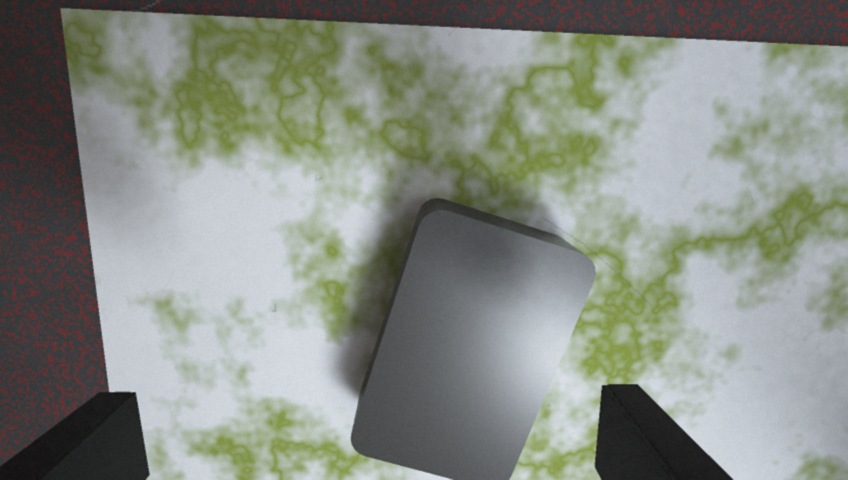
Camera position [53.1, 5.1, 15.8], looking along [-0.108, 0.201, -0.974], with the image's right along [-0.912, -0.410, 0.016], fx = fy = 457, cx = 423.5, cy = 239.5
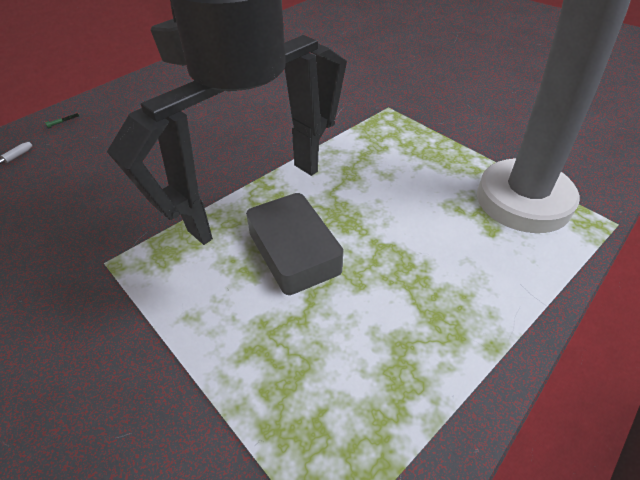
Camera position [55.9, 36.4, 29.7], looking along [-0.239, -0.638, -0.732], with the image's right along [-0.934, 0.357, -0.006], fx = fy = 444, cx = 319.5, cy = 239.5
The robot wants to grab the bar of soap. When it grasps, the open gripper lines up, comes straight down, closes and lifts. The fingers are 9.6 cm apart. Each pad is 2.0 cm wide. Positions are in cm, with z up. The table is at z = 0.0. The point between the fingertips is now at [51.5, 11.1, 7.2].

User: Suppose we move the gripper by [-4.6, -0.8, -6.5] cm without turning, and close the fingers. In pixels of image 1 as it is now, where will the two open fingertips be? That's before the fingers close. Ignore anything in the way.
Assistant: [381, 344] and [648, 340]

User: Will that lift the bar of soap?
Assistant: No.

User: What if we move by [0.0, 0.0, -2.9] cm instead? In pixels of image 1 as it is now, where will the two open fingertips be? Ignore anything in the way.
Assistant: [205, 365] and [556, 360]

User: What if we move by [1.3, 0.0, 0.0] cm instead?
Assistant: [82, 412] and [544, 404]
